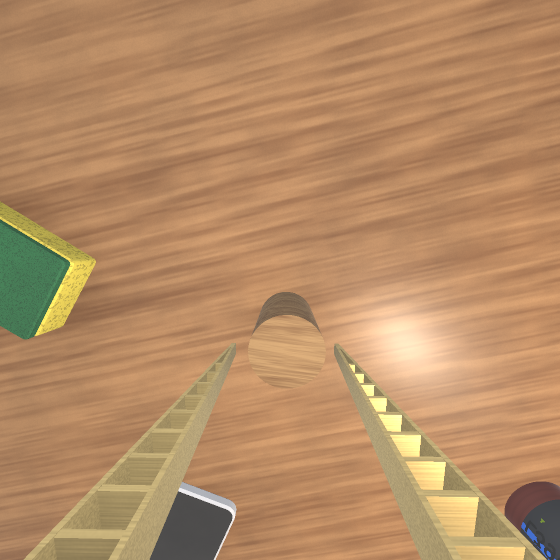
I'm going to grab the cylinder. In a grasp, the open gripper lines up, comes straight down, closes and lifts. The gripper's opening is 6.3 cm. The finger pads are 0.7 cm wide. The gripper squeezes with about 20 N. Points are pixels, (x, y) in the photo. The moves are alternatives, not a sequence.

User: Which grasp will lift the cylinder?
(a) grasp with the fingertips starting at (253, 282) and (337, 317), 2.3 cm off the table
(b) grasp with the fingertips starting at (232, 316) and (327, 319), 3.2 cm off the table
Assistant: (b)

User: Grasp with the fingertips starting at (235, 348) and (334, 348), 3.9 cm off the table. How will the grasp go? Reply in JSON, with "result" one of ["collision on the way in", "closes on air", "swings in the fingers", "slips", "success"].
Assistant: {"result": "success"}

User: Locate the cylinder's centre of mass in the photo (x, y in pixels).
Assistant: (286, 331)

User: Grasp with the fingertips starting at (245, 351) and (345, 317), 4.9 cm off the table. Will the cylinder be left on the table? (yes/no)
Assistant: no

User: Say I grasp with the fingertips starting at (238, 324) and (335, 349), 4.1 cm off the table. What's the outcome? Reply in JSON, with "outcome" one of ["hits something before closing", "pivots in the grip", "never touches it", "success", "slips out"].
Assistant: {"outcome": "success"}

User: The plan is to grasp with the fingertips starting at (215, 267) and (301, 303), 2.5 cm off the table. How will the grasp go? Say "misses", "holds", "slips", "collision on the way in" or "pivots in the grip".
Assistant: collision on the way in

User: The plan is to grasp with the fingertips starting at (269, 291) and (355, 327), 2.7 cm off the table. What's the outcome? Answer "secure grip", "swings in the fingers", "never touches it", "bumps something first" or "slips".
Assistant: slips

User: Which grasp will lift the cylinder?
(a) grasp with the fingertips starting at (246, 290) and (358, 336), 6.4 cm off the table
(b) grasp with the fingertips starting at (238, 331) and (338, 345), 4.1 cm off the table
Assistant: (b)

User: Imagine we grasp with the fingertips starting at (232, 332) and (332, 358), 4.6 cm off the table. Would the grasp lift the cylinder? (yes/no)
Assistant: yes
